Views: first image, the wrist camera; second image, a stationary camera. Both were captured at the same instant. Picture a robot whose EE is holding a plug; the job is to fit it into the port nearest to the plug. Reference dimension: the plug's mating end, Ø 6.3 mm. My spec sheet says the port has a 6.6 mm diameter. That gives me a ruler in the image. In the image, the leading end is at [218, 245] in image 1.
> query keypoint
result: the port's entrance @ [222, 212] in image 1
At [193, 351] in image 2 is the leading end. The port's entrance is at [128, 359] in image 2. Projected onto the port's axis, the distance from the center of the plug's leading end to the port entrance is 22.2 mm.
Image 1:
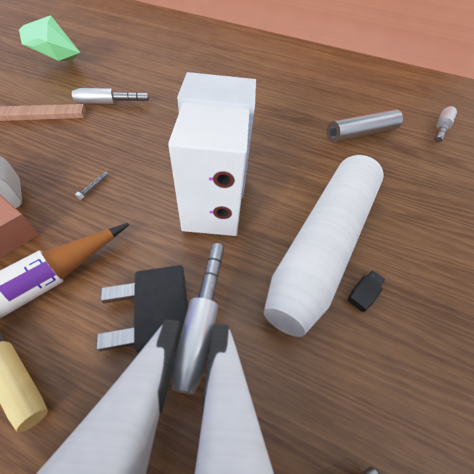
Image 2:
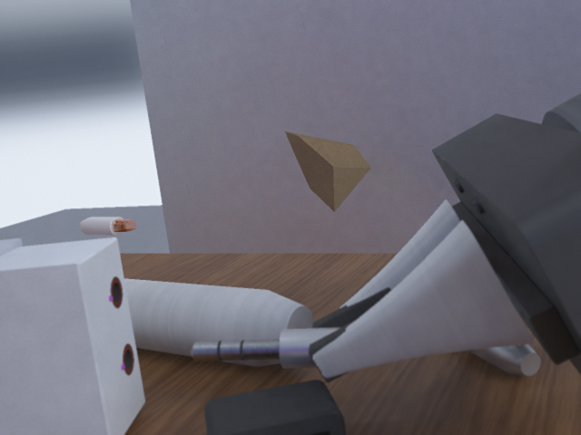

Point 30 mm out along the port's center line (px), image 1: [216, 260]
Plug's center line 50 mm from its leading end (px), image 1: [192, 354]
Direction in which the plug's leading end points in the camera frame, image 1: [0.16, -0.79, 0.59]
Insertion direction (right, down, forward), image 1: [0.06, -0.80, 0.60]
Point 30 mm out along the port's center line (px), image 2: [217, 352]
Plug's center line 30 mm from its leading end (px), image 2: [283, 348]
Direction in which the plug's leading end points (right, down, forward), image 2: [-0.98, 0.07, 0.20]
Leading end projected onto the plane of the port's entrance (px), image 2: [127, 356]
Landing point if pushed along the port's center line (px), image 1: [222, 211]
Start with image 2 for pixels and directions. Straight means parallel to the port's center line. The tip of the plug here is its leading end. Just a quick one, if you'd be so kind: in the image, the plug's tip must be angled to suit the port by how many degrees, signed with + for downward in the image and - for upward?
+3°
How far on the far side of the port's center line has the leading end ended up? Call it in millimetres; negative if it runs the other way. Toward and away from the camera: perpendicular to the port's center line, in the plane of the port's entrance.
-0.4
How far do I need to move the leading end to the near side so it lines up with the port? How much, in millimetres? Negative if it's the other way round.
-0.4
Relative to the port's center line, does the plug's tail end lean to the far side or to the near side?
Near side
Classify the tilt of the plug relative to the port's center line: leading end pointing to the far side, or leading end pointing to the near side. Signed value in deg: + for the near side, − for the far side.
-5
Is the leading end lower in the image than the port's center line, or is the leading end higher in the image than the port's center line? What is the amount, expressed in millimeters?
Higher, 0.9 mm
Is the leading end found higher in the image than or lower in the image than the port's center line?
Higher
